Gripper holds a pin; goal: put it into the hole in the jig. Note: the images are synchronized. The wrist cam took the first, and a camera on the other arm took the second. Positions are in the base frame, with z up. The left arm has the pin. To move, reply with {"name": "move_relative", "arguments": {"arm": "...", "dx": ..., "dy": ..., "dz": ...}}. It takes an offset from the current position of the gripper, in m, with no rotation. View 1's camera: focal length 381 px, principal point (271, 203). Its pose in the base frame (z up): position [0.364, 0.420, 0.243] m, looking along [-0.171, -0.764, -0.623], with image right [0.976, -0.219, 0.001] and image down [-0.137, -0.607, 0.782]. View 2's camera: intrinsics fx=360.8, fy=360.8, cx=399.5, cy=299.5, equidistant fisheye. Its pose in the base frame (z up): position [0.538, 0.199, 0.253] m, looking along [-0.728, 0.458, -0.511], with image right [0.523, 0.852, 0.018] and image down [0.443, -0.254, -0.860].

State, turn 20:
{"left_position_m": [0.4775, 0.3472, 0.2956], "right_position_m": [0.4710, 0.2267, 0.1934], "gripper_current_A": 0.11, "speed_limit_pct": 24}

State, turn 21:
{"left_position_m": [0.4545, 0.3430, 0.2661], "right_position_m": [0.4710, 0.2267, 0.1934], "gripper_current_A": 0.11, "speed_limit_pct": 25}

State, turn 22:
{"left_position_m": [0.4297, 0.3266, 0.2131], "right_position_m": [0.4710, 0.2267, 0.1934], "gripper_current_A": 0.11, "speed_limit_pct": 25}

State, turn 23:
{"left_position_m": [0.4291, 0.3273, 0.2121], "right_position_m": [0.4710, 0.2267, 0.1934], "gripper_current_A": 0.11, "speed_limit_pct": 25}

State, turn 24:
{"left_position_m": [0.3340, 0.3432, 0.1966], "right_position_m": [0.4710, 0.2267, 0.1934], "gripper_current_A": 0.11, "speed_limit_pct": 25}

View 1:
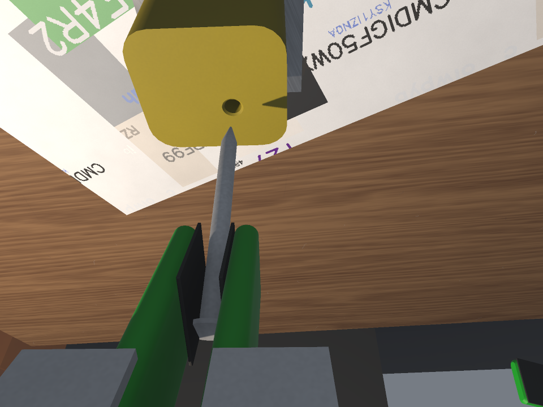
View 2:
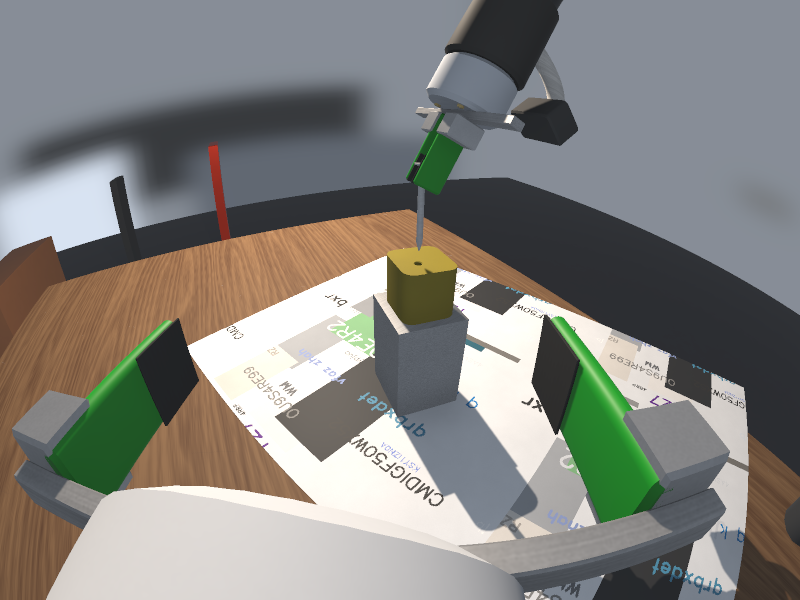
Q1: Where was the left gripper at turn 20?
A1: [0.4775, 0.3472, 0.2956]
